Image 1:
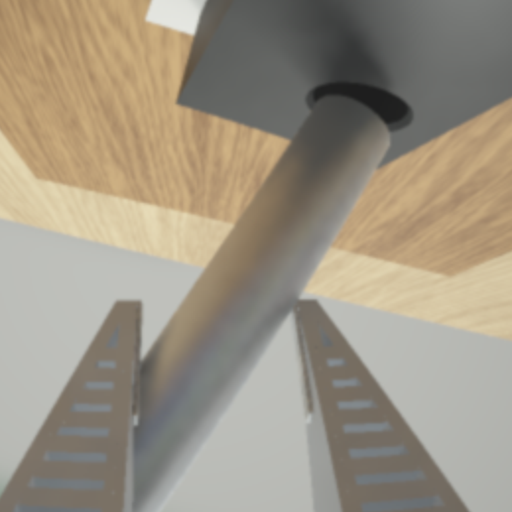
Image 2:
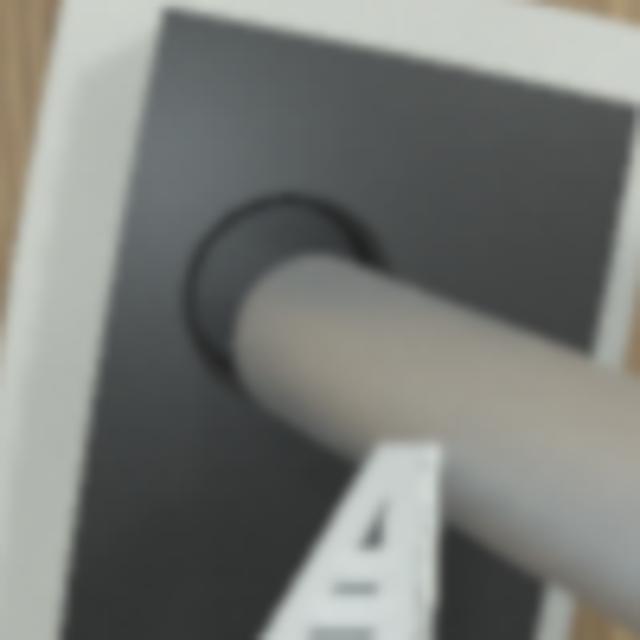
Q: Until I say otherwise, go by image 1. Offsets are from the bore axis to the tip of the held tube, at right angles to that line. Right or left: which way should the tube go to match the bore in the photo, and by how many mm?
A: Right, 1.1 mm
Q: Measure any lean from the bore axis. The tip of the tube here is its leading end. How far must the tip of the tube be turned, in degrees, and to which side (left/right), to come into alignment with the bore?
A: 18 degrees, left
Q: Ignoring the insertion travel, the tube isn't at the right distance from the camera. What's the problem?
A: It's too close to the camera.
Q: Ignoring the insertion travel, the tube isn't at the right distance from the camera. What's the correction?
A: Move it farther from the camera.
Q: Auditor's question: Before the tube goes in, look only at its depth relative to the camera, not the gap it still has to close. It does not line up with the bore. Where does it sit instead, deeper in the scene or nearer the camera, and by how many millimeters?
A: Nearer the camera, 4.1 mm
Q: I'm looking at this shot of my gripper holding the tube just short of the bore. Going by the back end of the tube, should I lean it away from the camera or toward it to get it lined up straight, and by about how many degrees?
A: Away from the camera, 11°
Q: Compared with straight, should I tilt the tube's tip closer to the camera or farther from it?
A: Closer to the camera.
